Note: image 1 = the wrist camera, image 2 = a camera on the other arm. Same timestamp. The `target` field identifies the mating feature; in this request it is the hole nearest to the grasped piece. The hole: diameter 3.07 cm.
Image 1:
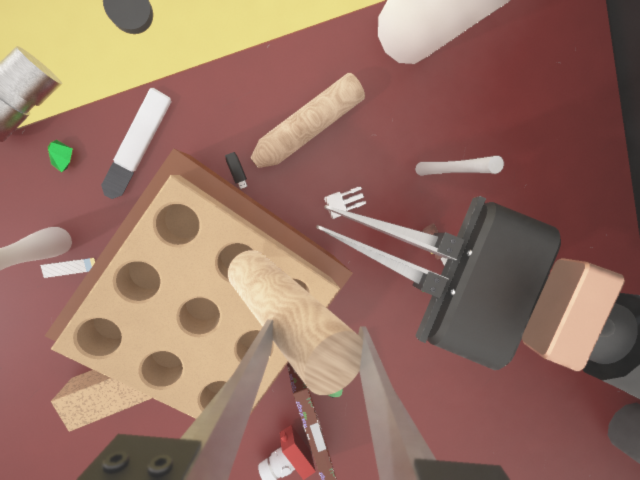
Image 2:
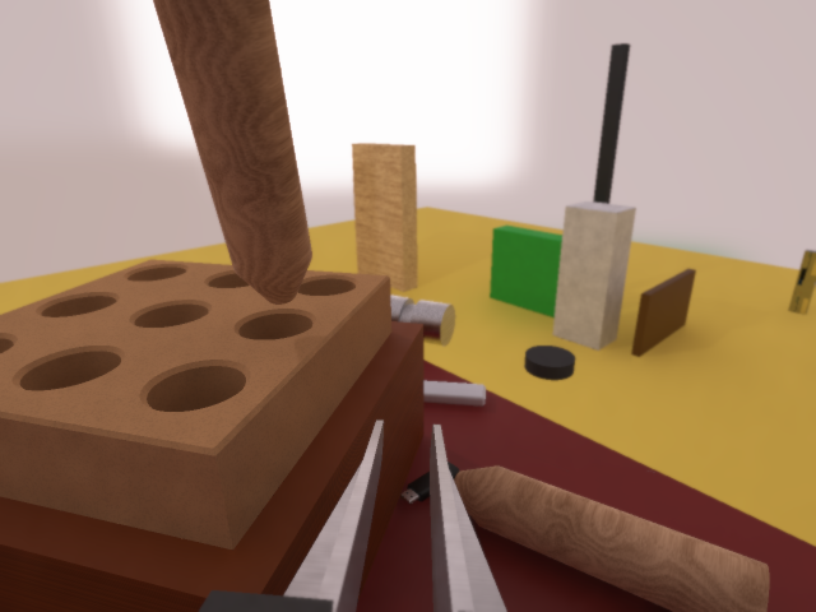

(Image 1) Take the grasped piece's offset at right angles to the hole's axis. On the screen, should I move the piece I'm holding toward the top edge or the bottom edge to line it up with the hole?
bottom
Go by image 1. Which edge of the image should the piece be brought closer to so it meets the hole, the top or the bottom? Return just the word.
bottom
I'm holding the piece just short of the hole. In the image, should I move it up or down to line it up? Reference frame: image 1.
down
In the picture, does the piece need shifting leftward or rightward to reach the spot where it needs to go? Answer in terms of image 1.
It needs shifting leftward.
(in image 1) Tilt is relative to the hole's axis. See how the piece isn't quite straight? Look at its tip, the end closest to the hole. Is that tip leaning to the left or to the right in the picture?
Left
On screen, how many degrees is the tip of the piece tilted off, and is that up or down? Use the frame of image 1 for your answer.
7°, up
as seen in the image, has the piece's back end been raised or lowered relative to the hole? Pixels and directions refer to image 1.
it's been lowered.
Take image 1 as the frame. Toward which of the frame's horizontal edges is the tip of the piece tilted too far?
Toward the top edge
